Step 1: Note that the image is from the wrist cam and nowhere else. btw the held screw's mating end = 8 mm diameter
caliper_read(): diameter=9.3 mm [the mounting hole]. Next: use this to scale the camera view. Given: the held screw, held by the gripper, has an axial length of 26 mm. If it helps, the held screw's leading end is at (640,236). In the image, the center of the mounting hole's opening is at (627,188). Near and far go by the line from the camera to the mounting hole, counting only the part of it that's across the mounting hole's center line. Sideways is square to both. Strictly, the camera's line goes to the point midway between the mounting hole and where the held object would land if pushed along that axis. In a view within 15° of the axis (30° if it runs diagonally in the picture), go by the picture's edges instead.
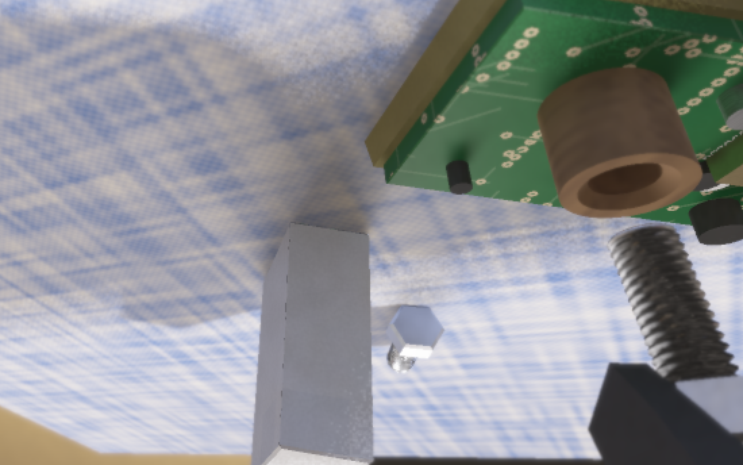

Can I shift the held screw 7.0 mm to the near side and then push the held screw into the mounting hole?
Not yet. That move goes the wrong way. Swing the held screw's back end 3° left, pivoting on its tip. Move the held screw 7.0 mm to the far side. Then slide it straight in.
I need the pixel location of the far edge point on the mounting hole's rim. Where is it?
(632,202)
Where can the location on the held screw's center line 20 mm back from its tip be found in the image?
(705,393)
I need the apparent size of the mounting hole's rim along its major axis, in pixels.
77 px
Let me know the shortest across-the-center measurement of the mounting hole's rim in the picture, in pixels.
31 px
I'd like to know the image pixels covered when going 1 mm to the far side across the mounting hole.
3.4
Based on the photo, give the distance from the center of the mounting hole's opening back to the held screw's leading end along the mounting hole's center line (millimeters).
11.1 mm
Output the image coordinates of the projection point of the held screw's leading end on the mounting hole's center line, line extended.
(651,258)
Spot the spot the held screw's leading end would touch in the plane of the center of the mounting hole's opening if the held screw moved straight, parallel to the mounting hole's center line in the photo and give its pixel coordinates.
(616,164)
